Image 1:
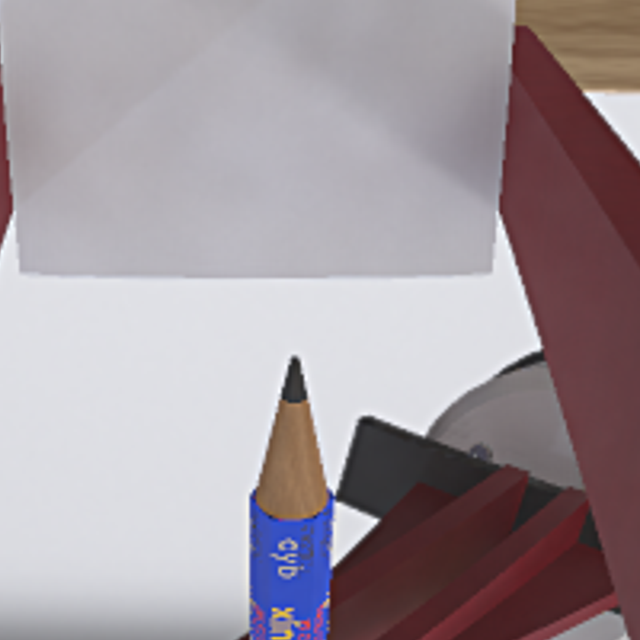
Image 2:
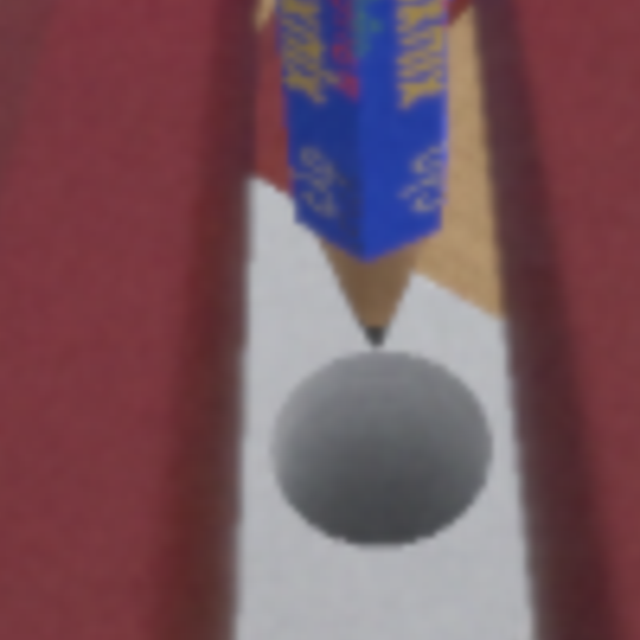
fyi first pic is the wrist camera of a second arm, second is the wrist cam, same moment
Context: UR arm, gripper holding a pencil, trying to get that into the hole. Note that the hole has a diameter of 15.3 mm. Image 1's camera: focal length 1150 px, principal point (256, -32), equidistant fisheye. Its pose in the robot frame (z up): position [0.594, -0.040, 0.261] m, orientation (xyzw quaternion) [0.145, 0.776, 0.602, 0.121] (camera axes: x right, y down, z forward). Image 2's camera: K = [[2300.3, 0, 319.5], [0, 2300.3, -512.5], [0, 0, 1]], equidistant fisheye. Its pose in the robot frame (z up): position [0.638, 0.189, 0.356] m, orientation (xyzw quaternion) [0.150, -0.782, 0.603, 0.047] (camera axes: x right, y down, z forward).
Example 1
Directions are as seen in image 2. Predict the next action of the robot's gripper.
It's lined up and straight, so push it straight in.
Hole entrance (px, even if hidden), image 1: (296, 210)
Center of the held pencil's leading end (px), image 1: (295, 358)
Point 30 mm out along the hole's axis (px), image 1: (291, 455)
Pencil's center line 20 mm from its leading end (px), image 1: (291, 502)
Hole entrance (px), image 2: (381, 447)
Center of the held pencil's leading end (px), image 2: (375, 341)
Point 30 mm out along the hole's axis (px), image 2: (375, 238)
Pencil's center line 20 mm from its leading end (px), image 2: (370, 180)
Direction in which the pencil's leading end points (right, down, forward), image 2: [0.03, 0.74, 0.67]
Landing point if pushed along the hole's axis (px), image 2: (379, 453)
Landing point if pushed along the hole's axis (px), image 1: (297, 207)
